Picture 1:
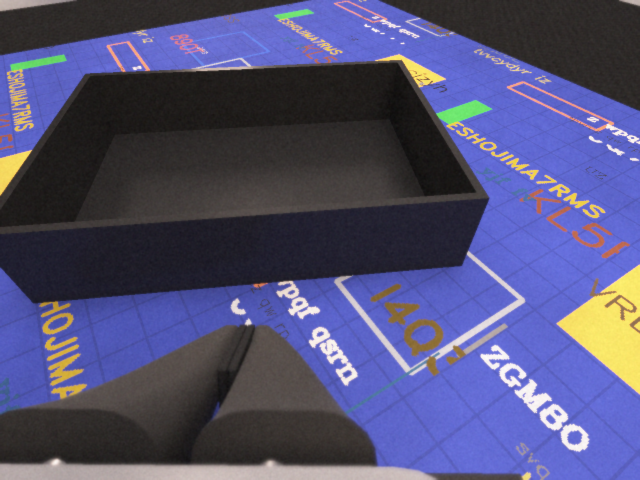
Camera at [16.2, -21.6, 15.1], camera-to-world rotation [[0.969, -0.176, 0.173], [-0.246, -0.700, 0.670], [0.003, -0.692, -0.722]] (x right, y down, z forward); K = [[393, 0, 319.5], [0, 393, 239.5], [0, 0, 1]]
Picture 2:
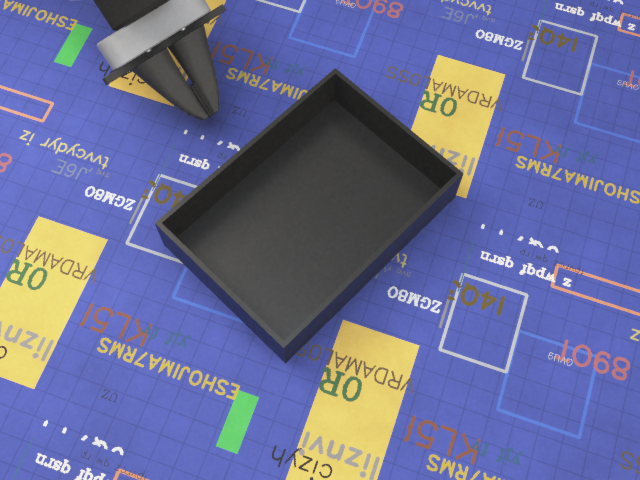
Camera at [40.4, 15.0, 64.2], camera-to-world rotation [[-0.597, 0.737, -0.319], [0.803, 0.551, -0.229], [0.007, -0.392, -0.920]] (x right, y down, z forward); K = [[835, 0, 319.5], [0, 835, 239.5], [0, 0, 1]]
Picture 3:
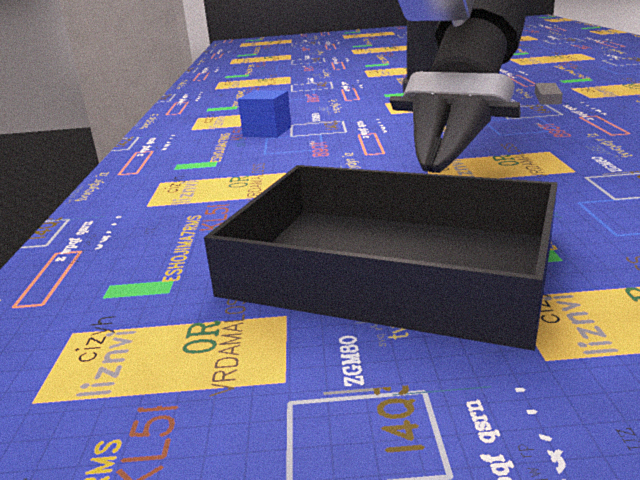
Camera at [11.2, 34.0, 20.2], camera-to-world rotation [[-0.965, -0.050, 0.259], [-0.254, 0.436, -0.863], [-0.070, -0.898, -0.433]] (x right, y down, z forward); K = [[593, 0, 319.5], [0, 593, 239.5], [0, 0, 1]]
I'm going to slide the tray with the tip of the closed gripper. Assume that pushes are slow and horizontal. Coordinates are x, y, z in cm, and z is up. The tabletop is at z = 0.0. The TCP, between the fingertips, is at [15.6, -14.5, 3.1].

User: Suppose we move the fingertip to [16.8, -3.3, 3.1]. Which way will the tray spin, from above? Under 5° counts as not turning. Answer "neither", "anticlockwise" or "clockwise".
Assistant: neither

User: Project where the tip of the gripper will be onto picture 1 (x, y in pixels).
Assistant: [244, 153]

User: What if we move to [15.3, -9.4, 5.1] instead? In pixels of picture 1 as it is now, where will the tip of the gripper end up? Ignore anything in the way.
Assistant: [218, 201]

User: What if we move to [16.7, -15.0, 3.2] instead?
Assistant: [285, 344]

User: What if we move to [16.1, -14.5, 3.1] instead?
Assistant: [265, 336]
